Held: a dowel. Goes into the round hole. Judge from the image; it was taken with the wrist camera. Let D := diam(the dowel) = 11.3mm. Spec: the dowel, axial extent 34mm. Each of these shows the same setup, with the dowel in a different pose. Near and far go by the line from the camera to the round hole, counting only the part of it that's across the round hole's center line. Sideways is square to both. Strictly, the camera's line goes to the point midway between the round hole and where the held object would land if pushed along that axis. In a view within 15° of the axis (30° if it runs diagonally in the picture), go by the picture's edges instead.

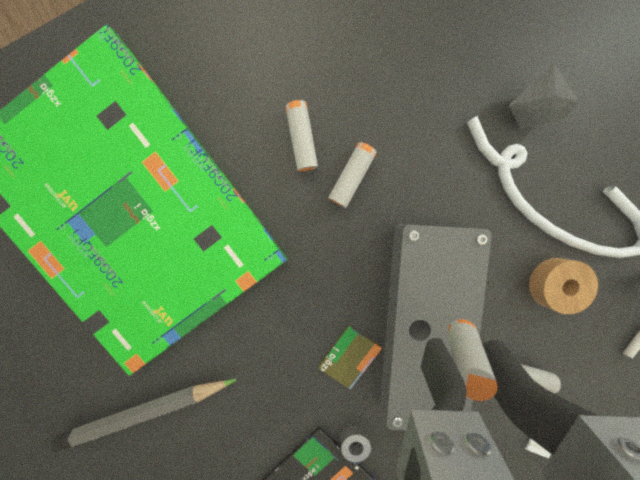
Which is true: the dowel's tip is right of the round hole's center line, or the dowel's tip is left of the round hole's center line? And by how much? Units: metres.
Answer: 0.0065 m right
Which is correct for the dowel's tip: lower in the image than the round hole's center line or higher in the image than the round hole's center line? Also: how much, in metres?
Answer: 0.0122 m higher
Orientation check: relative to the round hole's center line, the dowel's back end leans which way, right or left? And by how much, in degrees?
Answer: 21° left
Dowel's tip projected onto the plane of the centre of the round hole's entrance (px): (432, 308)
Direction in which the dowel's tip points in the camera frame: [0.35, -0.19, 0.92]

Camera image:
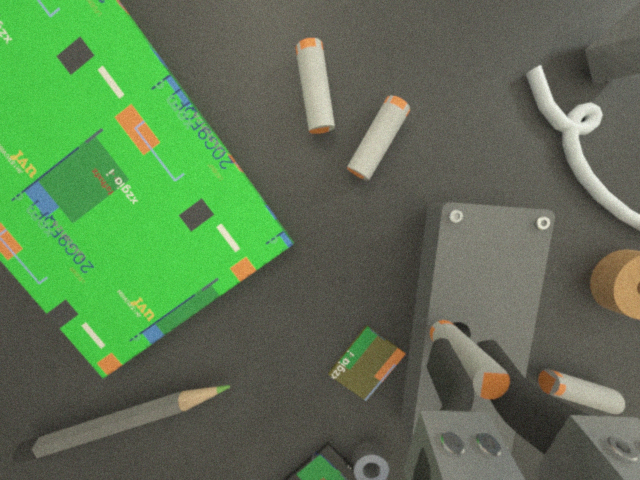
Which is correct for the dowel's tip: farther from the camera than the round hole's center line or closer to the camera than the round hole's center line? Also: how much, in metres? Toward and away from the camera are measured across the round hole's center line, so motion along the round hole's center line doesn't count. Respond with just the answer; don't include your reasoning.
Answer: 0.0059 m closer
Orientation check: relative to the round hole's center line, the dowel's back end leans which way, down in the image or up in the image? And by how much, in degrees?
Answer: 0°
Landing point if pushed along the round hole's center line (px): (441, 331)
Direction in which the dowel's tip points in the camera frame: [0.00, -0.13, 0.99]

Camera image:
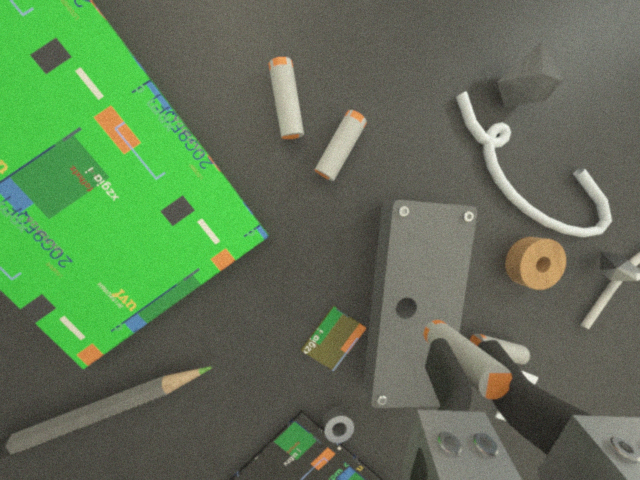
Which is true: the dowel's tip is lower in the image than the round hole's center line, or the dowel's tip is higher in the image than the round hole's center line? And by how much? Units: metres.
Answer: 0.0002 m higher
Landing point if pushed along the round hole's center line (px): (406, 307)
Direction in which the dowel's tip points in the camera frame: [-0.13, -0.13, 0.98]

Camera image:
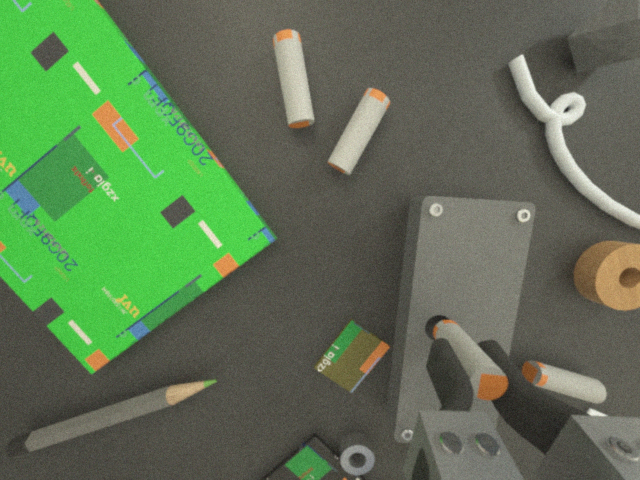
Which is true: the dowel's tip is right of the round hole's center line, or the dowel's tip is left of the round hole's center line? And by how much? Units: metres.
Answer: 0.0013 m right
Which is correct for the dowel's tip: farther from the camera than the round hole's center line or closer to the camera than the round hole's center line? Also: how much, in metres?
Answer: 0.0023 m farther
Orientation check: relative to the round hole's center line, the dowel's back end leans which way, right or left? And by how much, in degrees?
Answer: 3° left
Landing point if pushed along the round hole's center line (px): (444, 329)
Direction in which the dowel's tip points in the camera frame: [0.07, -0.15, 0.99]

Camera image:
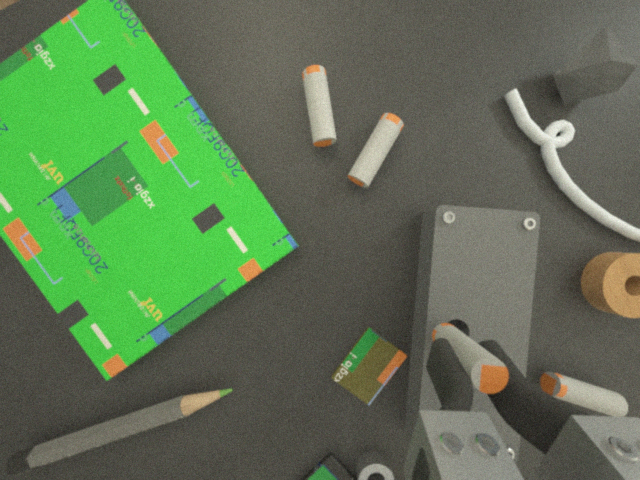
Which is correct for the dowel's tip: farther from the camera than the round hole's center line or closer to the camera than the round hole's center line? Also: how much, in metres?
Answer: 0.0057 m closer
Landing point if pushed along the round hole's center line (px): (440, 332)
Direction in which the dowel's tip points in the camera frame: [0.05, -0.02, 1.00]

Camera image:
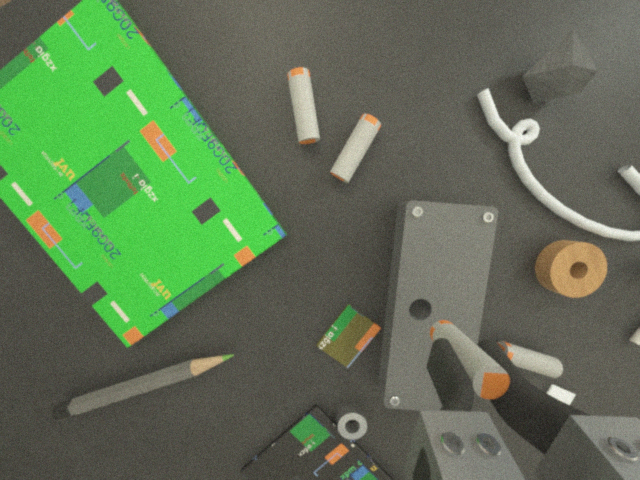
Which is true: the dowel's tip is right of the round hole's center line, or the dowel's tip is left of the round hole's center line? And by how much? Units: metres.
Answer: 0.0000 m
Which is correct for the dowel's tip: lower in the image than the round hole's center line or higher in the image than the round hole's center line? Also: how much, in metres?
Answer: 0.0000 m
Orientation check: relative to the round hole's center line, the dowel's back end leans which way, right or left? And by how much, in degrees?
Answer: 0°
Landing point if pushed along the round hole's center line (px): (420, 309)
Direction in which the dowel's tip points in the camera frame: [0.00, -0.13, 0.99]

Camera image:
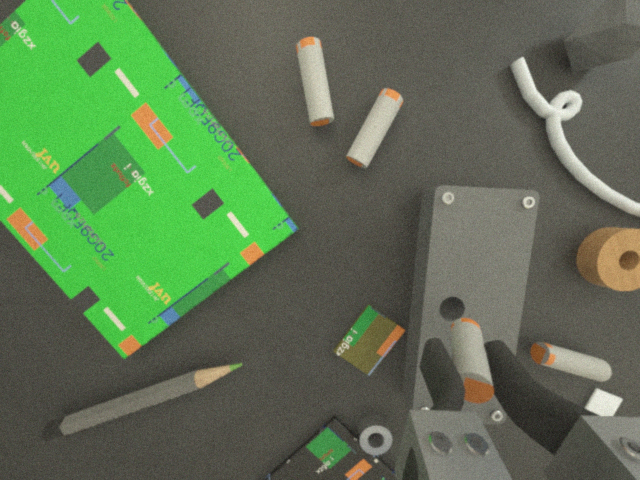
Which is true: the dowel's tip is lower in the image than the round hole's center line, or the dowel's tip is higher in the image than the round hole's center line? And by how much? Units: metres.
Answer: 0.0034 m lower
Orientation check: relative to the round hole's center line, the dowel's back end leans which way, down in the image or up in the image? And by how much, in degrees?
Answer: 21° down
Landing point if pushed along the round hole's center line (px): (451, 317)
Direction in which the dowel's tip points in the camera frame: [0.40, -0.26, 0.88]

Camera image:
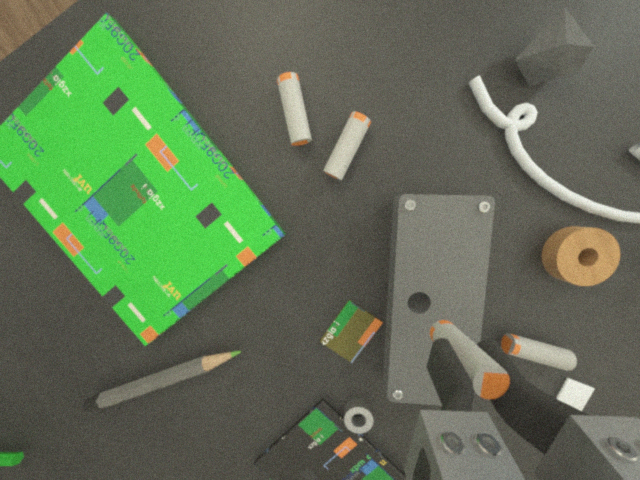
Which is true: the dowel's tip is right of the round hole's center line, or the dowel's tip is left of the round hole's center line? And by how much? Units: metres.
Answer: 0.0026 m right
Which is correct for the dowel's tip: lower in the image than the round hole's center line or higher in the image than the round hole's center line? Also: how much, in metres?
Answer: 0.0036 m lower
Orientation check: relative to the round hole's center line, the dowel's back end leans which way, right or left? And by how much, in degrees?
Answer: 4° right
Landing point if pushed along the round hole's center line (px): (424, 309)
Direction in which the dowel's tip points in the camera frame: [0.00, -0.13, 0.99]
